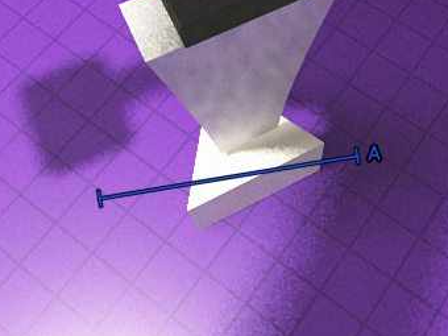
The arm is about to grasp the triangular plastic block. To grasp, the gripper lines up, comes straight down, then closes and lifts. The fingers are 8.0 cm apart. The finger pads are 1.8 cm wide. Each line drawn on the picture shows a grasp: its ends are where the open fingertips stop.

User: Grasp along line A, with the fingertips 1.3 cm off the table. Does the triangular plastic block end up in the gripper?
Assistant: Yes.
